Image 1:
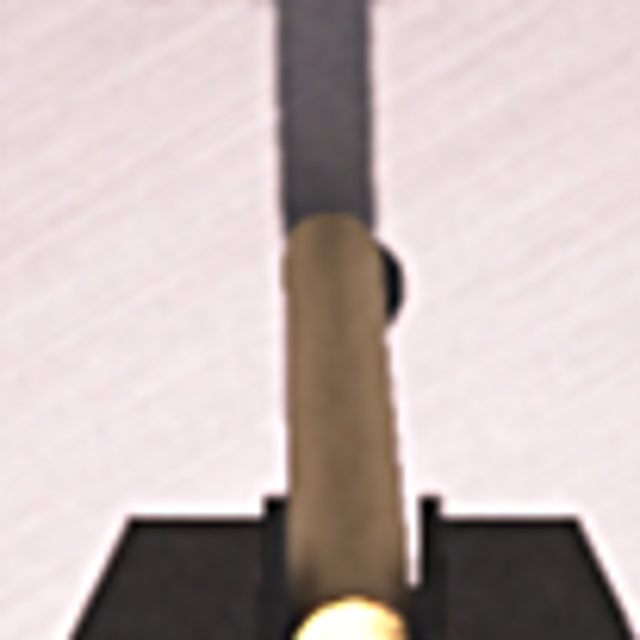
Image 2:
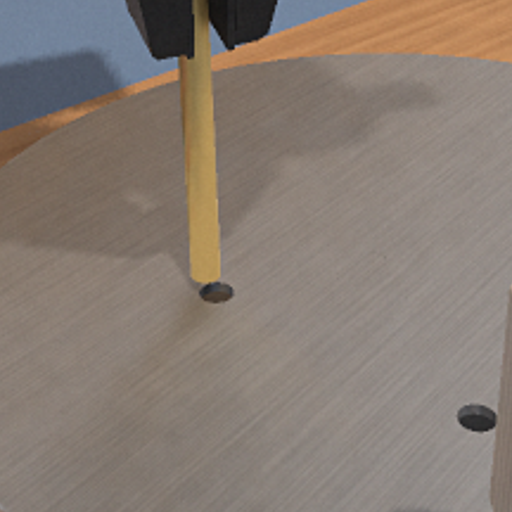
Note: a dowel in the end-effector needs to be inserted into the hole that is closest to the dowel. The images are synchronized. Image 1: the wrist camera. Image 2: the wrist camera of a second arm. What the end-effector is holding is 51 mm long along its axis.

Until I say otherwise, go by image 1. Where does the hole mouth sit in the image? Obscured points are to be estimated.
[350, 288]
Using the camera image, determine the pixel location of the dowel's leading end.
[330, 260]
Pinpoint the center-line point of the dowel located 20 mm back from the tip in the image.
[339, 393]
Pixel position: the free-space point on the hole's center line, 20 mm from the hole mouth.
[361, 421]
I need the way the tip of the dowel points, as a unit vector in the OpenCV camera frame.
[-0.02, -0.38, 0.93]
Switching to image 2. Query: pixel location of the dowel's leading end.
[206, 275]
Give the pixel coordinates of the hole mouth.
[216, 292]
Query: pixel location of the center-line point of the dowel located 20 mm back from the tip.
[200, 164]
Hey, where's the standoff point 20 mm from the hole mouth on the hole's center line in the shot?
[211, 182]
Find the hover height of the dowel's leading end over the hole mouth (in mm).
2.2 mm
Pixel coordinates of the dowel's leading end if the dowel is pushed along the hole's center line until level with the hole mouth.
[206, 287]
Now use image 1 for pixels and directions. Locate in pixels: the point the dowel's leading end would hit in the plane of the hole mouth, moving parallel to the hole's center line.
[329, 247]
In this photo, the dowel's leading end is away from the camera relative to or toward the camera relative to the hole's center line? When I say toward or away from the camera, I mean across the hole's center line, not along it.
toward
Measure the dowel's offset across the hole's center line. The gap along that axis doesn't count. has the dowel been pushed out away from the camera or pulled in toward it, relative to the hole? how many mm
pulled in toward the camera, 2.0 mm
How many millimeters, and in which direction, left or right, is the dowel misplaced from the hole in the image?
0.8 mm, left
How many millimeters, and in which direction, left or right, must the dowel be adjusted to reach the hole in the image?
0.8 mm, right
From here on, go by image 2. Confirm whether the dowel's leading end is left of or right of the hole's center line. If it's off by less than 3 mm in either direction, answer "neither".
neither
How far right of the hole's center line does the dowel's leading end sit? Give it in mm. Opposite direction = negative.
-1.5
